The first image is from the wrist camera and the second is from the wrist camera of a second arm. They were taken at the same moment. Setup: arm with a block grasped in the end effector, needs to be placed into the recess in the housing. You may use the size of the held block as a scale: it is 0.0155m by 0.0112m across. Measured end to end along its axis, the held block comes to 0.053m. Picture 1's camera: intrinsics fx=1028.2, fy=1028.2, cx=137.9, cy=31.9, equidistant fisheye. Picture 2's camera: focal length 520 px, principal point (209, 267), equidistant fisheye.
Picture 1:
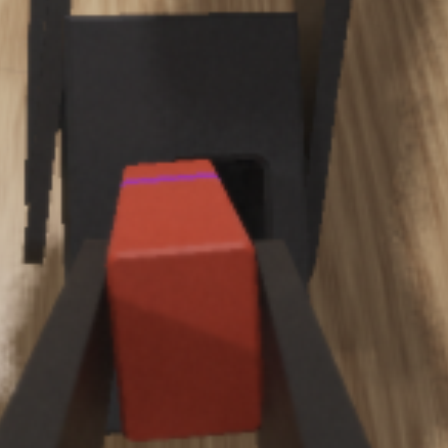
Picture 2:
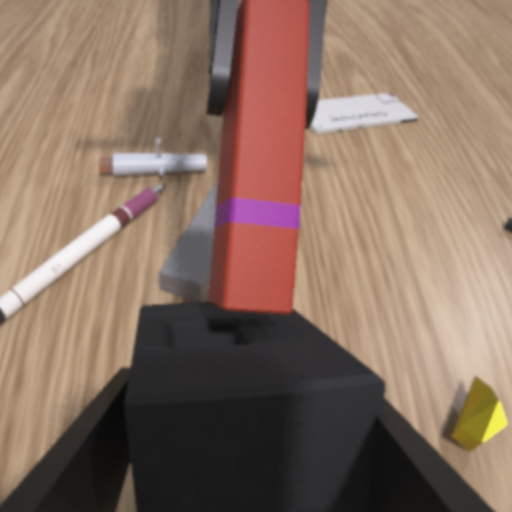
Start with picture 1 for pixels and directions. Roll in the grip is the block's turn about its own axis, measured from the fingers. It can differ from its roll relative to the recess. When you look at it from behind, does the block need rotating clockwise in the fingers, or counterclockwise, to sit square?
clockwise
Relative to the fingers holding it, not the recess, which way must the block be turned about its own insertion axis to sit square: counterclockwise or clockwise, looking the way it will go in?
Clockwise
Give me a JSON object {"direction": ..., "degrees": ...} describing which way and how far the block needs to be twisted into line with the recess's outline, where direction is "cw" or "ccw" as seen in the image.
{"direction": "cw", "degrees": 3}
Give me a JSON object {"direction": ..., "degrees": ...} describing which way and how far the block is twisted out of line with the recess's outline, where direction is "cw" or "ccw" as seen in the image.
{"direction": "ccw", "degrees": 3}
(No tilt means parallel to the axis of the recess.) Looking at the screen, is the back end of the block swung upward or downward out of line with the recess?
downward
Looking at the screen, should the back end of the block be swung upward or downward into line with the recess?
upward
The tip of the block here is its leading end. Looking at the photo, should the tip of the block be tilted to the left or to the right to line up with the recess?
To the left.
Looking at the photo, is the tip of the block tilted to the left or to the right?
To the right.
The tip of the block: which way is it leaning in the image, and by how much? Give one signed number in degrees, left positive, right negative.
-8°
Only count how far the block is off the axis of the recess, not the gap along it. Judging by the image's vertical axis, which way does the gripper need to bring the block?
Down
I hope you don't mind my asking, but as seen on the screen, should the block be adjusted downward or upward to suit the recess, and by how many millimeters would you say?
Downward, 1 mm
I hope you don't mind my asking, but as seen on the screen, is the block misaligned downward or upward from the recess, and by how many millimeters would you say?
Upward, 1 mm
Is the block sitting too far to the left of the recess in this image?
Yes
